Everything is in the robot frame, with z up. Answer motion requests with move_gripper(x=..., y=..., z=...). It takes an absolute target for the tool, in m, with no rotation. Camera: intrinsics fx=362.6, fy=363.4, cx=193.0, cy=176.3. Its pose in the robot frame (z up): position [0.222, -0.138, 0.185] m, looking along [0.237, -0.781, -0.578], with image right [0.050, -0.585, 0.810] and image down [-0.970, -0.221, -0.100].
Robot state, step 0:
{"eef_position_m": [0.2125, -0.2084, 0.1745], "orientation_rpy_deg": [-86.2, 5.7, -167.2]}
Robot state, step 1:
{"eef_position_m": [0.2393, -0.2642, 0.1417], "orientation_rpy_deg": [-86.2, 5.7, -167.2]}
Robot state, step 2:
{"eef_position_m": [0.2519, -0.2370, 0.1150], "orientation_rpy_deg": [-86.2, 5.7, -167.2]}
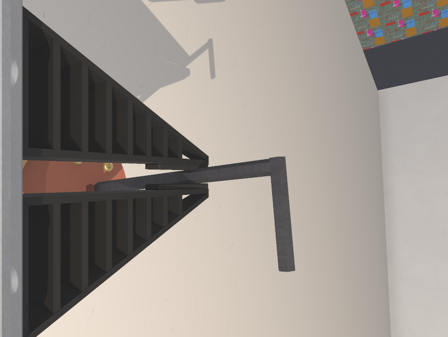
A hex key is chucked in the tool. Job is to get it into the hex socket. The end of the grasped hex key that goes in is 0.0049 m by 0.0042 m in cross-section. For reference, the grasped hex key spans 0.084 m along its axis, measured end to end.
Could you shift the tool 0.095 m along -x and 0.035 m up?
move_gripper(x=0.1569, y=-0.2370, z=0.1500)

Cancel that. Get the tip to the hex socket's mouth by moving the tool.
move_gripper(x=0.2509, y=-0.2346, z=0.1135)

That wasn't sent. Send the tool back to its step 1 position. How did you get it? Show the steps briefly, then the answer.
Now at [0.2519, -0.2370, 0.1150]
Move by [-0.0126, -0.0272, 0.0267]
x: 0.2519 - 0.0126 = 0.2393
y: -0.2370 - 0.0272 = -0.2642
z: 0.1150 + 0.0267 = 0.1417
So: move_gripper(x=0.2393, y=-0.2642, z=0.1417)
